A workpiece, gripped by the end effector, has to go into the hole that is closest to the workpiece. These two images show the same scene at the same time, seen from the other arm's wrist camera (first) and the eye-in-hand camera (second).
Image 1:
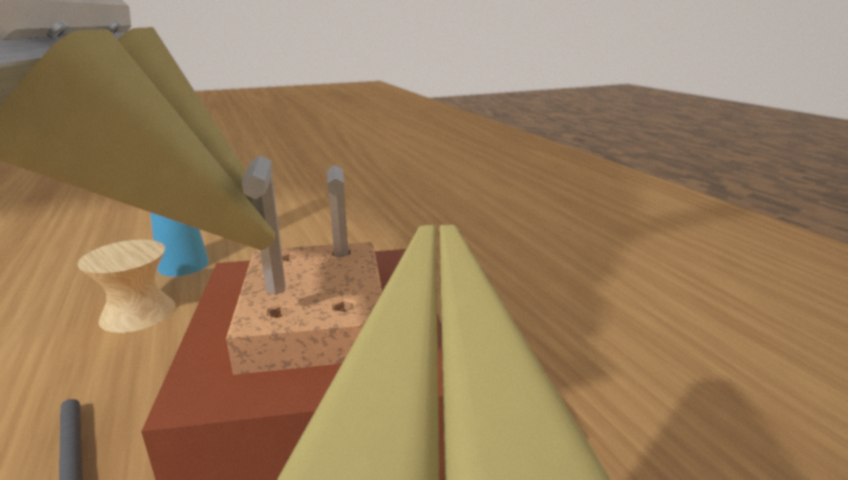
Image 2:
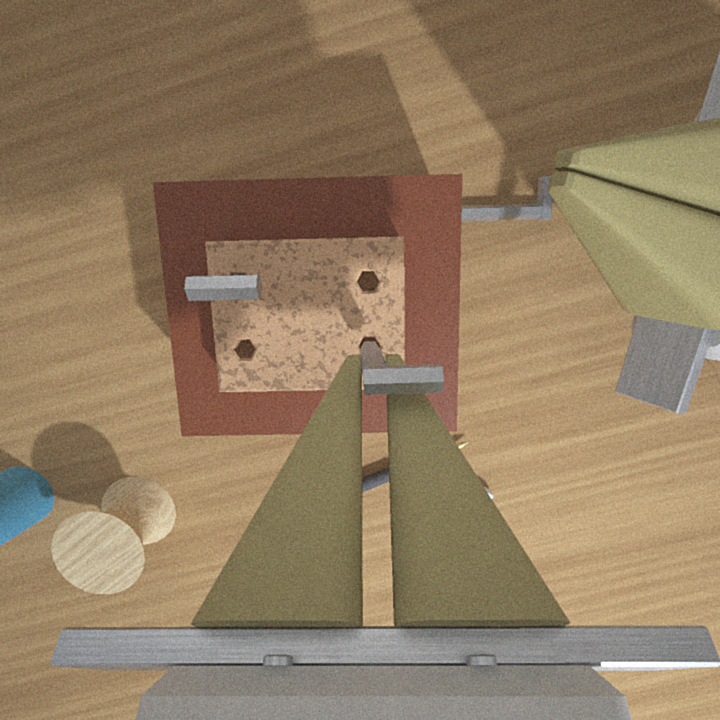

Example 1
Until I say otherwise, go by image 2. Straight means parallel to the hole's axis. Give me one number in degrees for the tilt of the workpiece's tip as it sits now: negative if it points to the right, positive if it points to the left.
+2°
